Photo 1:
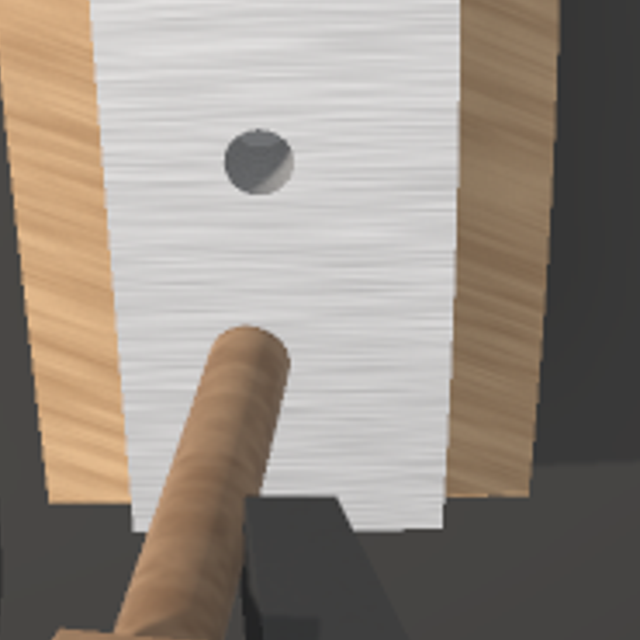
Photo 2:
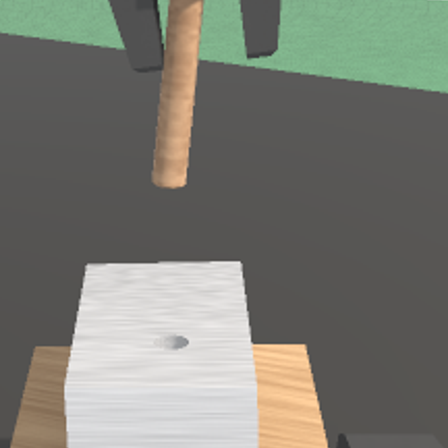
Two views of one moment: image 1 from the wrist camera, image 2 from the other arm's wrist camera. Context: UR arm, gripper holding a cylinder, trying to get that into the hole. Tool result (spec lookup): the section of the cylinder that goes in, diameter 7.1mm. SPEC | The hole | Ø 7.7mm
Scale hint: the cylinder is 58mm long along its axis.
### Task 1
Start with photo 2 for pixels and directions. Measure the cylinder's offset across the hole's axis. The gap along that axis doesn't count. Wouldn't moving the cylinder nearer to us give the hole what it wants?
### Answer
Yes

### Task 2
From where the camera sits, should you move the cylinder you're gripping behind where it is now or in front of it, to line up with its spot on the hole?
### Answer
In front

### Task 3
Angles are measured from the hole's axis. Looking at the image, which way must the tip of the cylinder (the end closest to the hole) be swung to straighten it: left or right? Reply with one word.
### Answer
right

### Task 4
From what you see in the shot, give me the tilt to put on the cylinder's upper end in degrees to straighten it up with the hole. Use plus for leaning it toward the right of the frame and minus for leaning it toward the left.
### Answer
-7°
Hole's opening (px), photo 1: [259, 162]
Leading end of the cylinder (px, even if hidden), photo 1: [250, 359]
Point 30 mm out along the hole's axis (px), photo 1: [255, 286]
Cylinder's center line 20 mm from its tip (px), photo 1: [211, 495]
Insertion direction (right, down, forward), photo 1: [0.10, -0.41, 0.90]
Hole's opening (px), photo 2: [171, 342]
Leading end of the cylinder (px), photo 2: [168, 184]
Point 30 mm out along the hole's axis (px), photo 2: [166, 212]
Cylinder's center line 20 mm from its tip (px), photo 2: [177, 93]
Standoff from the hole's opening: 34.9 mm
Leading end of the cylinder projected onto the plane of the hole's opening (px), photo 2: [173, 333]
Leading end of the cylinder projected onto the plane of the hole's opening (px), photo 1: [255, 201]
